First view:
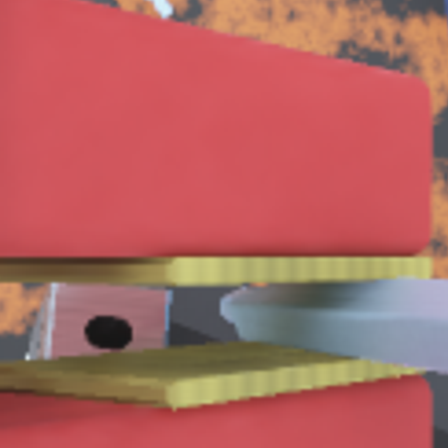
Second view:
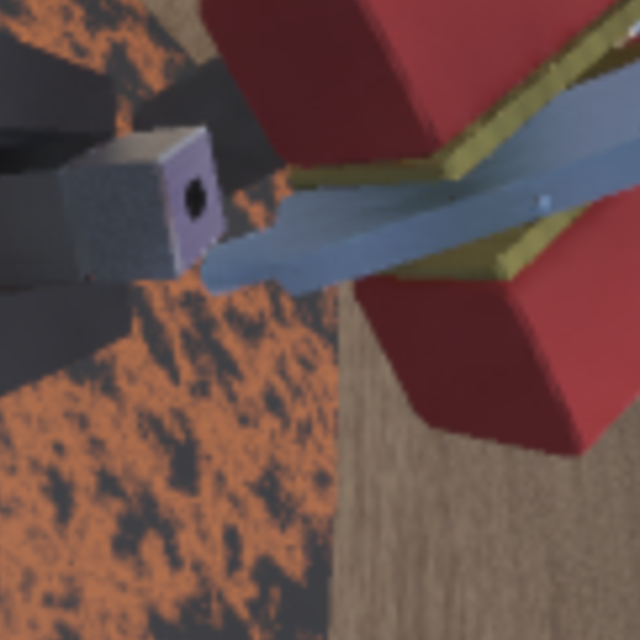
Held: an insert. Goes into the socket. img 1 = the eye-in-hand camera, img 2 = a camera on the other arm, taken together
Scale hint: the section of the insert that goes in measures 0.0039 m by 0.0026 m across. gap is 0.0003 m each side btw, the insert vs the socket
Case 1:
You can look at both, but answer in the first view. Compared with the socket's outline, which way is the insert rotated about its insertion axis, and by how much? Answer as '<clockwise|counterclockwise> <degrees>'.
counterclockwise 30
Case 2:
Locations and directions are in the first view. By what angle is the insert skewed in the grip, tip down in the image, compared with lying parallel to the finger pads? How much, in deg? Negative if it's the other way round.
0
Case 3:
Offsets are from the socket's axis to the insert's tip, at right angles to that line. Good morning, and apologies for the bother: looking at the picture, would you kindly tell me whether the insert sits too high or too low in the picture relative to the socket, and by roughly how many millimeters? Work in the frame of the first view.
Too high, by 2.2 mm
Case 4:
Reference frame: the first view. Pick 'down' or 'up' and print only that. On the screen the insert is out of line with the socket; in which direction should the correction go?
down
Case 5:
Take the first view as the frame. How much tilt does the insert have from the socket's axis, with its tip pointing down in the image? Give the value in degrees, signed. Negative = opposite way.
-16
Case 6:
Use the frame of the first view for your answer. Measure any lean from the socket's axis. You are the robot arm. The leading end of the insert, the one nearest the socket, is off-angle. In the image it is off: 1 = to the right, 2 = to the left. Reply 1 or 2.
2
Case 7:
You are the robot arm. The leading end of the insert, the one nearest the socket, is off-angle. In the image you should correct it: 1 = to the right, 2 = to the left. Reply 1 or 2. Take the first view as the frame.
1
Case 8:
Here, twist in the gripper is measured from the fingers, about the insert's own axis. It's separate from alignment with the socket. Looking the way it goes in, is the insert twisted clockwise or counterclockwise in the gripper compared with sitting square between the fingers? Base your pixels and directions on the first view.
It's twisted counterclockwise in the gripper.
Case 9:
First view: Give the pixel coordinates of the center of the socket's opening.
(108, 332)
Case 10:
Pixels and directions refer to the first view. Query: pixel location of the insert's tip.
(238, 304)
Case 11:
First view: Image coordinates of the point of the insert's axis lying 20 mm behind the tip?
(335, 313)
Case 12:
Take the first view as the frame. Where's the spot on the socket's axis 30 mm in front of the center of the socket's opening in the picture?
(171, 228)
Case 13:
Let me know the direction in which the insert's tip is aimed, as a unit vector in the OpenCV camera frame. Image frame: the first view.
[-0.40, 0.00, 0.92]
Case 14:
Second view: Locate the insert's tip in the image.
(213, 272)
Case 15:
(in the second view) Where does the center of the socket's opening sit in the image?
(195, 199)
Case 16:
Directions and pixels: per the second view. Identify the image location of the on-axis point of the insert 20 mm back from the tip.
(453, 190)
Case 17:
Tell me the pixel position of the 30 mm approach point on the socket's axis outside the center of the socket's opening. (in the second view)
(564, 166)
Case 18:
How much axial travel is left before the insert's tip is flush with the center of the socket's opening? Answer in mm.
5.0 mm
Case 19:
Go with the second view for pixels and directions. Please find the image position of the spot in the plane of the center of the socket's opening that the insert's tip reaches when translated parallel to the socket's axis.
(150, 275)
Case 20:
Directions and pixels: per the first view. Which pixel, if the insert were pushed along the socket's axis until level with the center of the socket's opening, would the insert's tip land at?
(226, 318)
